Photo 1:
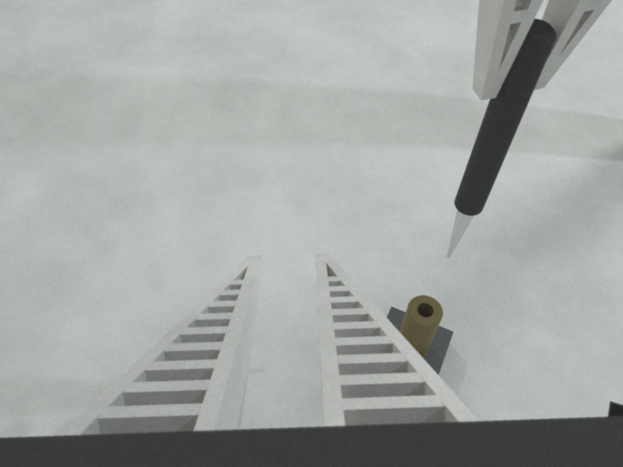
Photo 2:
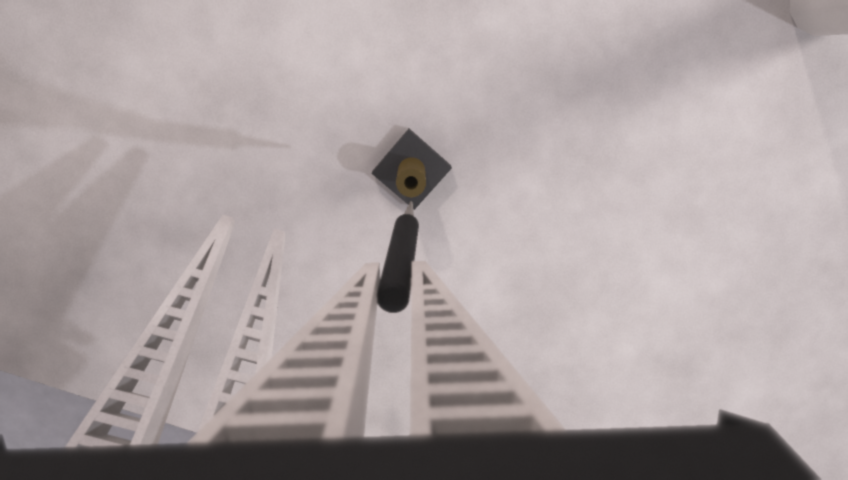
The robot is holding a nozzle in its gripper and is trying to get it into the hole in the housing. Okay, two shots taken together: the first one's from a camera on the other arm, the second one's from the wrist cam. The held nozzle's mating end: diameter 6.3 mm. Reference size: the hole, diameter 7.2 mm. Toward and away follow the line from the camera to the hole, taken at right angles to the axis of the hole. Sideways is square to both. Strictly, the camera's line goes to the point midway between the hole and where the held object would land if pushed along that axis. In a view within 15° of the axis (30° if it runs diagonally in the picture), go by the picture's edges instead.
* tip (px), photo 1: (448, 256)
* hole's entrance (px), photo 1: (425, 310)
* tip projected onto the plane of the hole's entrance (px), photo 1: (427, 311)
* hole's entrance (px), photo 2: (411, 182)
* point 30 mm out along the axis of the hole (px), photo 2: (410, 195)
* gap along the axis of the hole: 42 mm
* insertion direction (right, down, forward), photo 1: [-0.04, 0.60, 0.80]
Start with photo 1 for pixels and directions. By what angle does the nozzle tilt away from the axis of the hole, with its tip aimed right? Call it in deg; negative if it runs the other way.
0
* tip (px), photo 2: (411, 202)
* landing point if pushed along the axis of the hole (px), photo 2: (411, 184)
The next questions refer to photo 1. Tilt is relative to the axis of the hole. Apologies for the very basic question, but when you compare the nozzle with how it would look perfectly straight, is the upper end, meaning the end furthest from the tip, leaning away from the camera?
No
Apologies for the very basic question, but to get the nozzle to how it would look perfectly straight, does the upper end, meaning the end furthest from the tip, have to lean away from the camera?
Yes
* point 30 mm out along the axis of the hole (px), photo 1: (440, 272)
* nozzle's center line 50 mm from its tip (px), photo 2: (404, 239)
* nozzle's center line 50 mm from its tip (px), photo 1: (481, 172)
